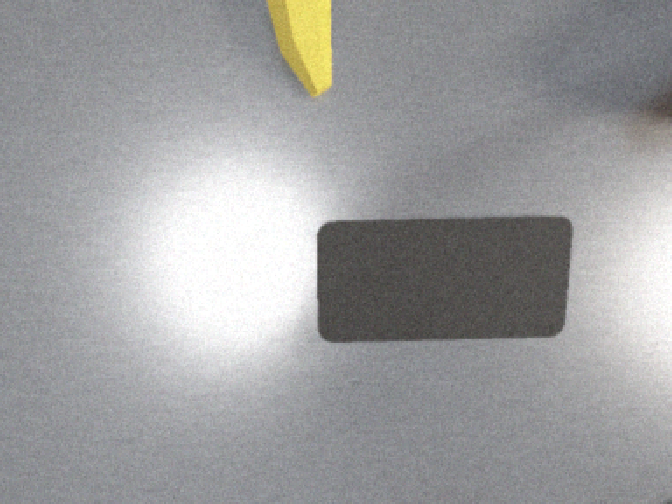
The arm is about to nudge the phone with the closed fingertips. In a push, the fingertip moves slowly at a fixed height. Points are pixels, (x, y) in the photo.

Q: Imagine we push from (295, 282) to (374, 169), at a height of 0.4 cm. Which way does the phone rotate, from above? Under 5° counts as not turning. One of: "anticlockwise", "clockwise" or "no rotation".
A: clockwise
